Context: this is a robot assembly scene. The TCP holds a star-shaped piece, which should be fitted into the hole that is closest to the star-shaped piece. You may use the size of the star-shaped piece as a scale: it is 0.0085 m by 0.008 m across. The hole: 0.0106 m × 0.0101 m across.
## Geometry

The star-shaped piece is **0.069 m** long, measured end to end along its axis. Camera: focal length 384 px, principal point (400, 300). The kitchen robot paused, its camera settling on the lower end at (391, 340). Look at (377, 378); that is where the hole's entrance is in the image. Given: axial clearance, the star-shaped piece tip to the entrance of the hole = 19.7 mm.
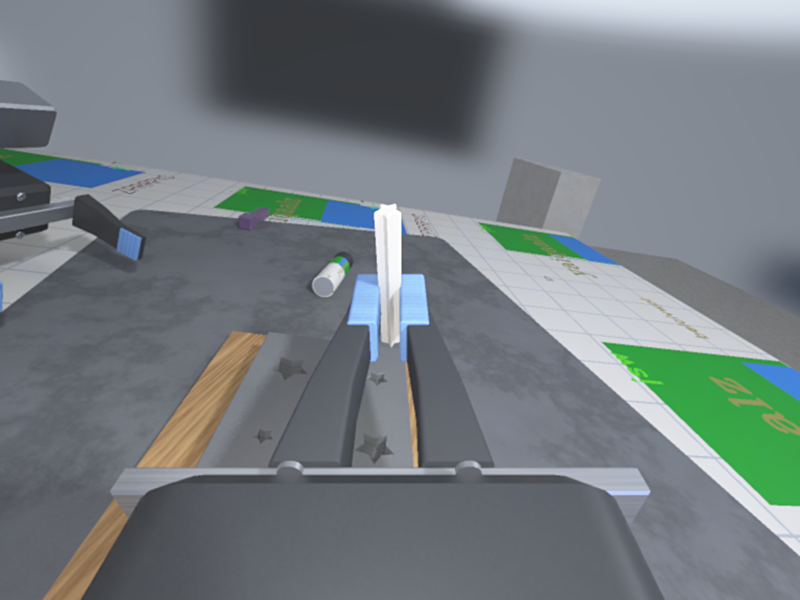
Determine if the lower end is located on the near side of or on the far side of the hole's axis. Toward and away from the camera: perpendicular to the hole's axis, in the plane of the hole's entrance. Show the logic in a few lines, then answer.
Lower end at (391, 340), hole at (377, 378)
Gap along the axis ≈ 19.7 mm
Pushed straight in, it lands at (384, 375)
Its miss has a component of 4.3 px to the far side
Scale that way ≈ 1.3 px/mm
Offset = 4.3 / 1.3 = 3.3 mm
Final answer: far side
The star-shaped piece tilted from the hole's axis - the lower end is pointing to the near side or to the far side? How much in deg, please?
far side, 23°
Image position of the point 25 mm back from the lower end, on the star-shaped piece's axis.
(390, 302)
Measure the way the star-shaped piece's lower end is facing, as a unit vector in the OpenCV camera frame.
[0.00, 0.68, 0.73]
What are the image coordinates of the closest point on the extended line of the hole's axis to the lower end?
(383, 342)
